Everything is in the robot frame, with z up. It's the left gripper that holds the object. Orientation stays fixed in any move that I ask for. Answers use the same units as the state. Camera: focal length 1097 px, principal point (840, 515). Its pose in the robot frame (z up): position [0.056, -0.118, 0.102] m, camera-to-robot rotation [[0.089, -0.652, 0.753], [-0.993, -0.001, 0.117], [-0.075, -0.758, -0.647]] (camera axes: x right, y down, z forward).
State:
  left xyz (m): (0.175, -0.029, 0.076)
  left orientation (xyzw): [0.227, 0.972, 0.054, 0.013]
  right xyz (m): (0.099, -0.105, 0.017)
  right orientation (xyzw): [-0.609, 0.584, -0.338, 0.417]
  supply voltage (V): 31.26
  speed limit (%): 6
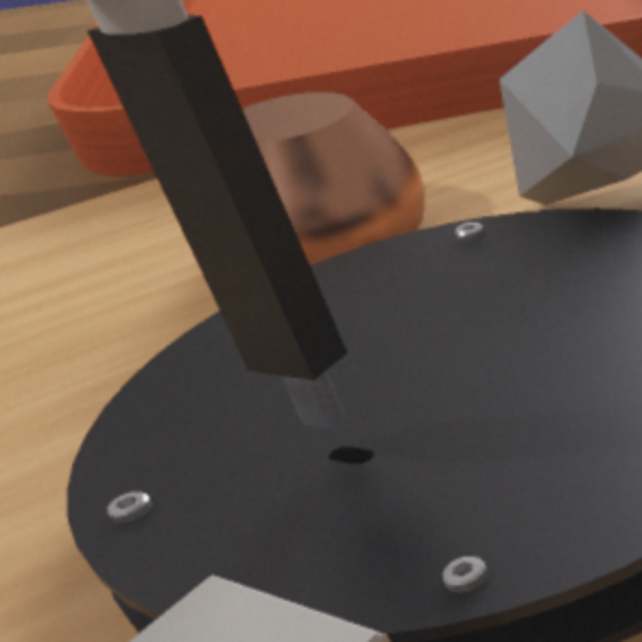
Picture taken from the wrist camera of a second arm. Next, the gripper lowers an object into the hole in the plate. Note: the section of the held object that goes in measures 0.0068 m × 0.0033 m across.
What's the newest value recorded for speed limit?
6%
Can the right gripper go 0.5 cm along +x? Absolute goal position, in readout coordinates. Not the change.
(0.104, -0.105, 0.017)
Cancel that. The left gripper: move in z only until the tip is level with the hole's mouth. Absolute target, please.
(0.175, -0.029, 0.071)
